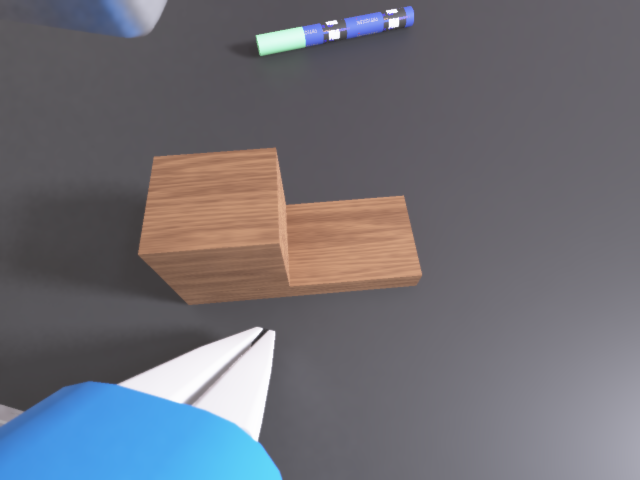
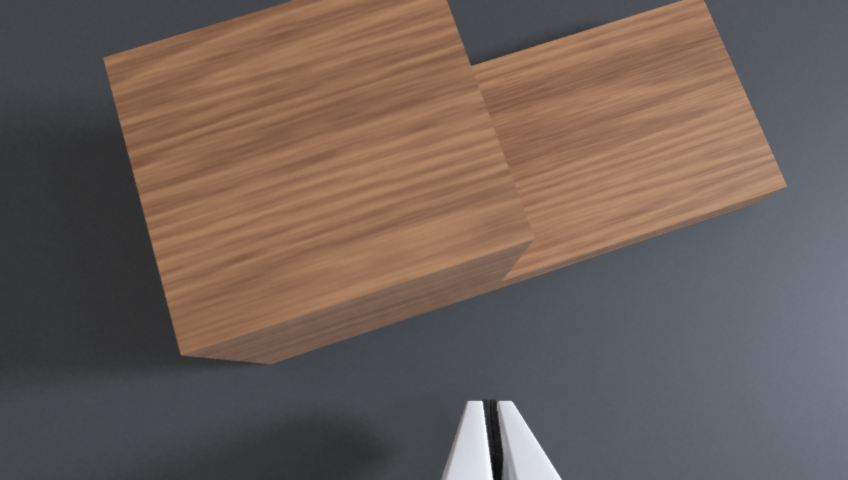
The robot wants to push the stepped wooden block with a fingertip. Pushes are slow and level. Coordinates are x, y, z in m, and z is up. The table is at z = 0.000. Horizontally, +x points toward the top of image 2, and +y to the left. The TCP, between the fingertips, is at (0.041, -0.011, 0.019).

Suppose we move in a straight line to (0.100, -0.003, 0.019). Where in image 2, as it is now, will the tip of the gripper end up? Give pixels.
(453, 169)

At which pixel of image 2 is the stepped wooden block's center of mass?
(403, 182)

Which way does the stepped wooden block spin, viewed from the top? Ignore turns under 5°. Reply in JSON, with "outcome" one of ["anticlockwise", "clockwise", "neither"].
{"outcome": "anticlockwise"}
